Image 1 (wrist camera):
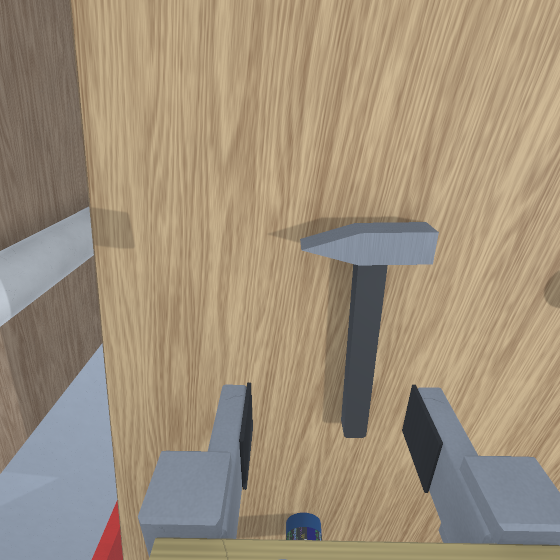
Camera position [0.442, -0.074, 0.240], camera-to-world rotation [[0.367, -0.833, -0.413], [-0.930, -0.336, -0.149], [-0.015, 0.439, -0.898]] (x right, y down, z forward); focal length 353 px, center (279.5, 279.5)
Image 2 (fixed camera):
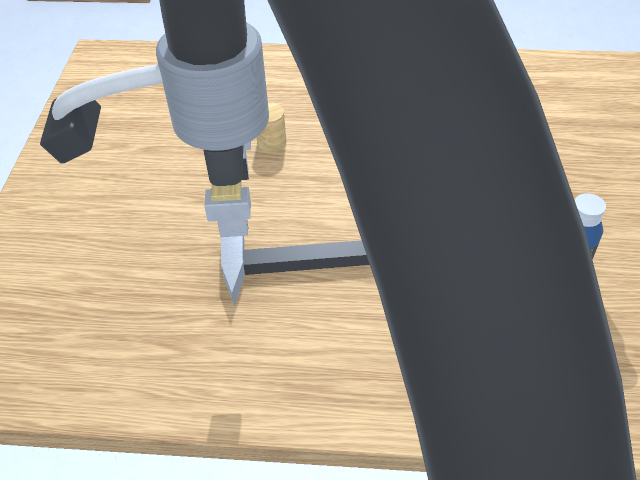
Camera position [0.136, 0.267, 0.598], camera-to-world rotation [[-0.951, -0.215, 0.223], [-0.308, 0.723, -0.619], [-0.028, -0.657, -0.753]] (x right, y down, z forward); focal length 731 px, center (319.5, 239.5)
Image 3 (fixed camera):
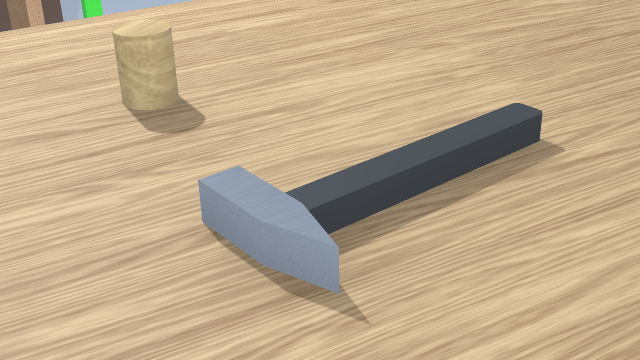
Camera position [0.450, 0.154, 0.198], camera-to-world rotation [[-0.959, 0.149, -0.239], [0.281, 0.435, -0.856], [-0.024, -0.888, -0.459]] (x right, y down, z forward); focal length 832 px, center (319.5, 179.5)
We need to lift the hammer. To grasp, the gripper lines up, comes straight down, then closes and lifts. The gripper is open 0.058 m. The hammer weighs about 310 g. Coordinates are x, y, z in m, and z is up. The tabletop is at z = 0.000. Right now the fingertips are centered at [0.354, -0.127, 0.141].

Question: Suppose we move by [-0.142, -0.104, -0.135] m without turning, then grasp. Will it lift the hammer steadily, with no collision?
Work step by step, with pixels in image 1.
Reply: Open fingertips: [318, 431] and [380, 432]
Their height above the table: 0.006 m
Way in: clear.
The fingers overlap it by 0.011 m from their tips.
Width at the pads: 0.020 m
Once gripped, the pads press on it head-on.
Weight: about 310 g
Center of mass: [375, 258], 0.169 m horizontally from the middle of where it's gripped
That's more twist than the pads can resist.
Answer: No

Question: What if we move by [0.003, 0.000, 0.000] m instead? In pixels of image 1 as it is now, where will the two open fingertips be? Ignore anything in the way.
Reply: [255, 399] and [411, 401]

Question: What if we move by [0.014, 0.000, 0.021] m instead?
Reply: [261, 427] and [451, 430]

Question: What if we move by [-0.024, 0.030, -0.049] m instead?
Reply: [191, 349] and [302, 350]

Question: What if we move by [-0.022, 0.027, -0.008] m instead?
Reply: [174, 408] and [315, 410]

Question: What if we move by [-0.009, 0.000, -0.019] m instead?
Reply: [249, 386] and [382, 388]

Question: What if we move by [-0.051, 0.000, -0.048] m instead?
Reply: [228, 403] and [332, 404]

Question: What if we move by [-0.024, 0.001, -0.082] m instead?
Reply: [249, 330] and [343, 331]

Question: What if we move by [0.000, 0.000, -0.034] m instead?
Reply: [258, 349] and [383, 351]
